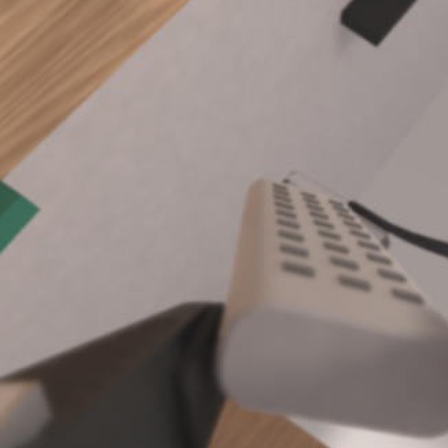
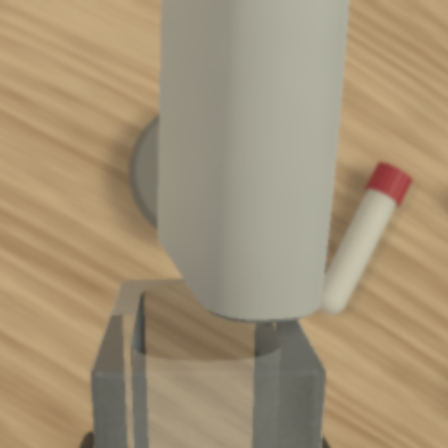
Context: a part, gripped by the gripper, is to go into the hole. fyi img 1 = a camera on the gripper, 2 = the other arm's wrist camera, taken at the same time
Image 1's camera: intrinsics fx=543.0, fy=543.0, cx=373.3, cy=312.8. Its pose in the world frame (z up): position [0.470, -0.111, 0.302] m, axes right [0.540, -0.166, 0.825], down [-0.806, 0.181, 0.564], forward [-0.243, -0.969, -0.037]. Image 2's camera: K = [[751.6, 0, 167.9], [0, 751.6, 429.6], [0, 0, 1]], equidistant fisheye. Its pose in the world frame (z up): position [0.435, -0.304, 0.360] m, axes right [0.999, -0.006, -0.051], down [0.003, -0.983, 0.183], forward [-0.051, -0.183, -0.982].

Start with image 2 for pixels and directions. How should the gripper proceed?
Swing the part's tail end 3 degrees left and 10 degrees away from the camera, pivoting on its tip. Turn it 13 degrees clockwise, as seen from its tail end. Move the part 3.8 mm left and 12.7 mm toward the camera. Then slide it straight in.

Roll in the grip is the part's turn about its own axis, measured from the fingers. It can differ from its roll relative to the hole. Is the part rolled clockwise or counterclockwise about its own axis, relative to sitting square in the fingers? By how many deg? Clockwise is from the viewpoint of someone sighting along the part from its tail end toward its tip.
clockwise, 19 degrees
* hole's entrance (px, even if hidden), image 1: [323, 237]
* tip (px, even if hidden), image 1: [298, 210]
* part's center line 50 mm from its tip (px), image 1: [309, 243]
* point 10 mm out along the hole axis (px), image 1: [321, 242]
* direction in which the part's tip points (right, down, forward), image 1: [-0.19, -0.35, 0.92]
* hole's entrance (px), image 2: [202, 314]
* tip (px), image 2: [231, 270]
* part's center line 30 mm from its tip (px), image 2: [242, 58]
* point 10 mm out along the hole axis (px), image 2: [202, 236]
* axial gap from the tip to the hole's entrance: 3.3 mm
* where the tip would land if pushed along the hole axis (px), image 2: [231, 292]
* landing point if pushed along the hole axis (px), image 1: [299, 209]

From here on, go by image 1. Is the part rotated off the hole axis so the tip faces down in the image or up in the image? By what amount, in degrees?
up, 3 degrees

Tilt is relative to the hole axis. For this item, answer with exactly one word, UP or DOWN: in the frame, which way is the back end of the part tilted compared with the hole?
DOWN
